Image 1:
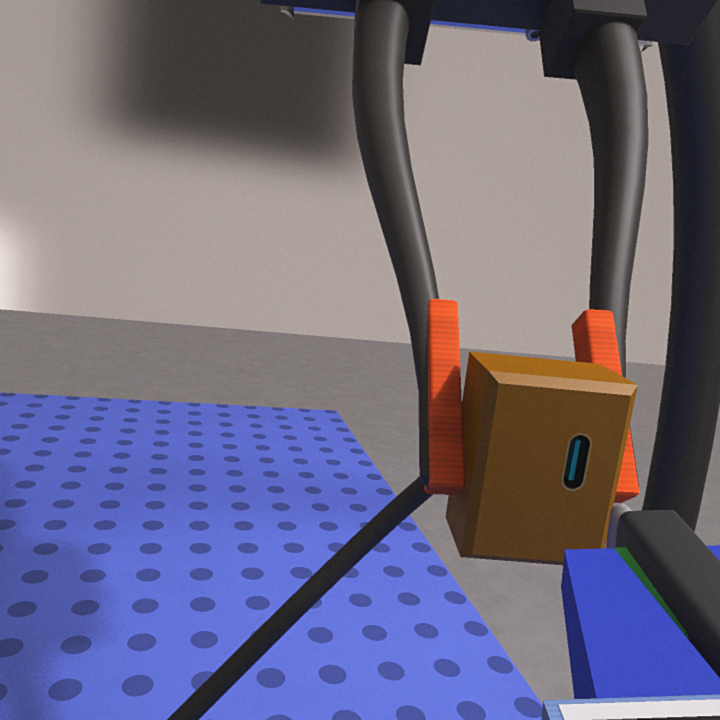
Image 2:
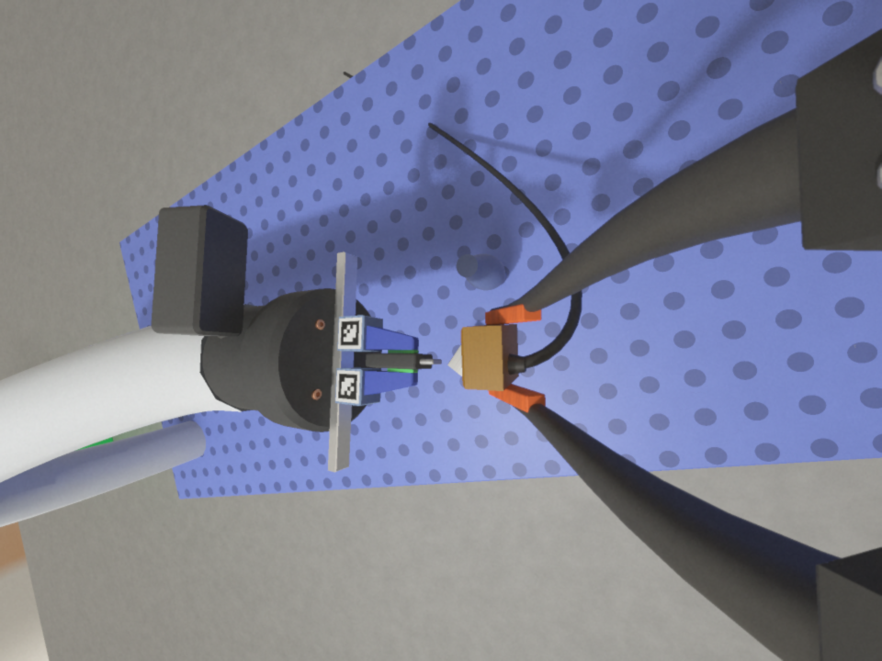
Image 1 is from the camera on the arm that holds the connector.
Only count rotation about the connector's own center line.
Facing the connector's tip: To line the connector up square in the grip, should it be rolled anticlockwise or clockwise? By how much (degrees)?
0 degrees

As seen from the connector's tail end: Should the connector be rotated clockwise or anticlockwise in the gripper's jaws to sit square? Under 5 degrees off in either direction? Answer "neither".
neither
